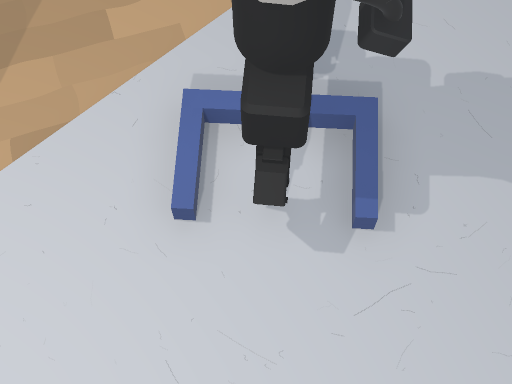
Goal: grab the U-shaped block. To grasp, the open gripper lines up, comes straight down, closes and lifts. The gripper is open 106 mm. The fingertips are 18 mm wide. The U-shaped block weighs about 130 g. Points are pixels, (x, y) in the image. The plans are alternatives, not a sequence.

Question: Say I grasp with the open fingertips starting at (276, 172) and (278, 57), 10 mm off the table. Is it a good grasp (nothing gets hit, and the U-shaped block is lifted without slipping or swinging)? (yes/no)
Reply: yes

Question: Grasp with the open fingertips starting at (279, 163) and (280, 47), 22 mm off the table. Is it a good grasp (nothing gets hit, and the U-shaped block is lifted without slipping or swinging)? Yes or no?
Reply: Yes

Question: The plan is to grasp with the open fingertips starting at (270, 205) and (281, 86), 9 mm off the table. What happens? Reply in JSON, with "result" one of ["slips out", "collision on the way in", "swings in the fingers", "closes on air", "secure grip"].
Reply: {"result": "secure grip"}

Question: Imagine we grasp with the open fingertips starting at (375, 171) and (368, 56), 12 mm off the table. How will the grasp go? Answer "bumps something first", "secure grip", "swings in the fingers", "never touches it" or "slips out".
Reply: bumps something first

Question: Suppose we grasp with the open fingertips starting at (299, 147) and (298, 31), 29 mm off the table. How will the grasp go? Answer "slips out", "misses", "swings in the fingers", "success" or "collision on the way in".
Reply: misses

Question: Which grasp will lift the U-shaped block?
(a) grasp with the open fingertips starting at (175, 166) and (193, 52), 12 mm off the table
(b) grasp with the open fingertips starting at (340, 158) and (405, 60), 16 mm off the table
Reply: (b)

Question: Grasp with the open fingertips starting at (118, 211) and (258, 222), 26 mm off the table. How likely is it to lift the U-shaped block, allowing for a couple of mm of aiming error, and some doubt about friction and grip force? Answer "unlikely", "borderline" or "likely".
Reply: borderline
